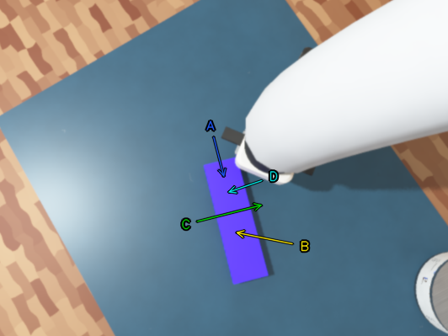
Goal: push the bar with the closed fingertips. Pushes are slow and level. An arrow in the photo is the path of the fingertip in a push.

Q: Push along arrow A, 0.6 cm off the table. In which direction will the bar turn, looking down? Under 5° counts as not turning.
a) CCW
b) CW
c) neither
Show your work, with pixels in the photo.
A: The push goes from (213, 137) to (223, 175).
In the photo, it goes mostly down.
The center of mass is at (234, 219).
The push's line passes through the center of mass.
Pushing down, through the center of mass, slides it with almost no turn.
Answer: c
